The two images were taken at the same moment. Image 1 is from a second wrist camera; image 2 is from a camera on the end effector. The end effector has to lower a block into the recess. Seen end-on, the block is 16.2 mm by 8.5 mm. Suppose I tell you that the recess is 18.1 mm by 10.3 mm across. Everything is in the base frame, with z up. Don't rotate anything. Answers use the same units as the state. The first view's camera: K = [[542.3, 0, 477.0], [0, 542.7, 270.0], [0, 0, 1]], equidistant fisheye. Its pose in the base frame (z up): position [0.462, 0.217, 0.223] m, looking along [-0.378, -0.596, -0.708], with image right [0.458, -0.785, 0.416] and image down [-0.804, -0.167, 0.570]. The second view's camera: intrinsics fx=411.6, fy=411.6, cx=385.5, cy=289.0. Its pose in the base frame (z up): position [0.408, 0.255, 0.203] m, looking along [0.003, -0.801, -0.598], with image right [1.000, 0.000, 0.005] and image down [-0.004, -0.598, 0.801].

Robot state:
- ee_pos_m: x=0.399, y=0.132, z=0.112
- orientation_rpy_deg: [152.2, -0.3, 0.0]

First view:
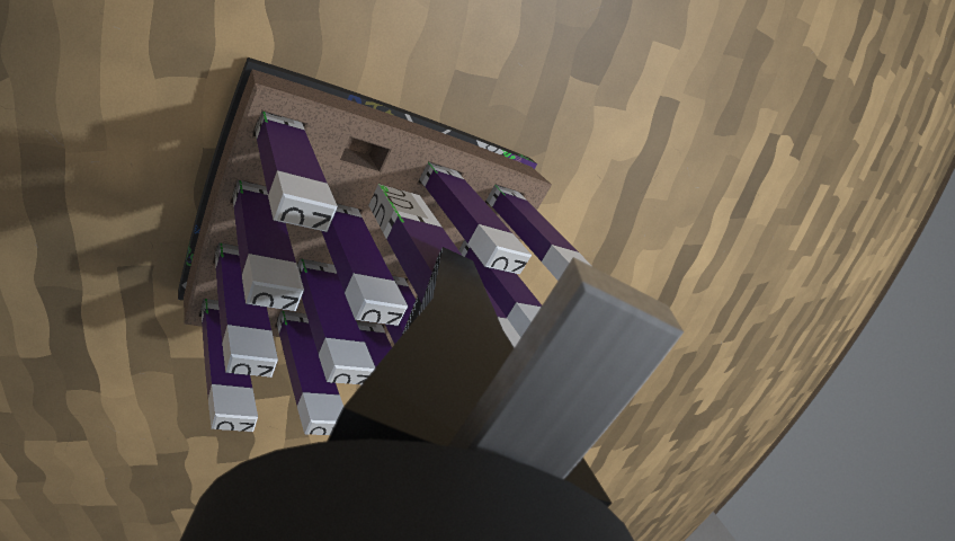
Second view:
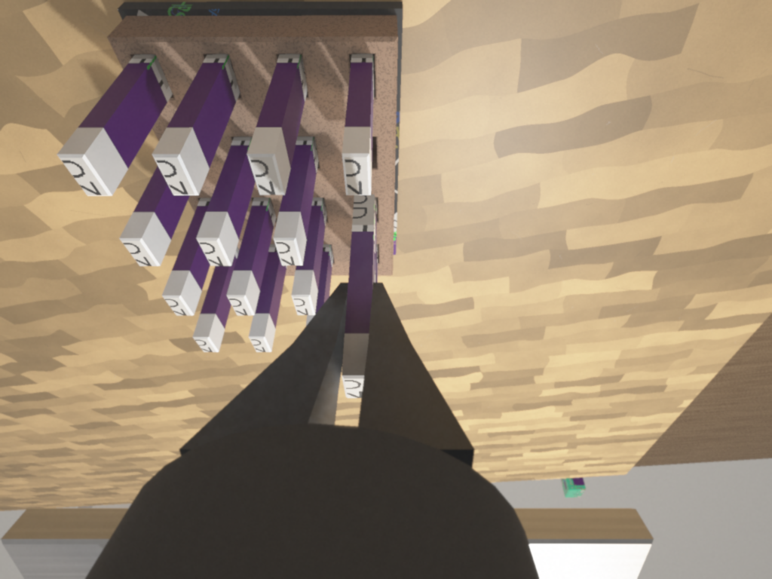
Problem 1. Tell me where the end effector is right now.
x=0.399, y=0.132, z=0.112
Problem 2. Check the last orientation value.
[152.2, -0.3, 0.0]
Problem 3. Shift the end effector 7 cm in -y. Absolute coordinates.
x=0.399, y=0.062, z=0.112
